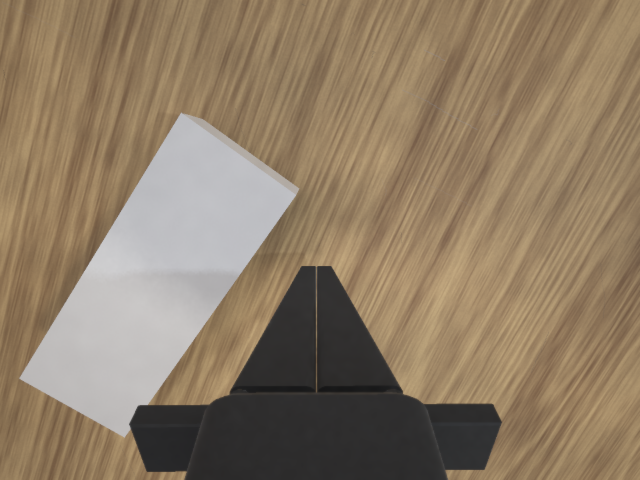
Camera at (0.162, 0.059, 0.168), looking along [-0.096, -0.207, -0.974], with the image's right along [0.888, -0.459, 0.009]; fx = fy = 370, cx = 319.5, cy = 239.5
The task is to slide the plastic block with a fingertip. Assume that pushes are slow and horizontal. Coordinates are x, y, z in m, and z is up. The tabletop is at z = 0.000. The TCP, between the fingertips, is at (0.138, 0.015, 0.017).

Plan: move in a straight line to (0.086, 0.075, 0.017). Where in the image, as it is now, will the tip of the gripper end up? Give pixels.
(134, 204)

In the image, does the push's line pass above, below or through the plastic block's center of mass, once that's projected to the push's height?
Above it

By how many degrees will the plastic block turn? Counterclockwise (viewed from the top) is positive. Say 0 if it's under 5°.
40

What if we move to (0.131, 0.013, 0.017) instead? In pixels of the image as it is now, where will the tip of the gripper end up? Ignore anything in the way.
(302, 284)

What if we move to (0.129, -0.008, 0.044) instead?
(322, 358)

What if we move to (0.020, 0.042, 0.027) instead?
(34, 352)
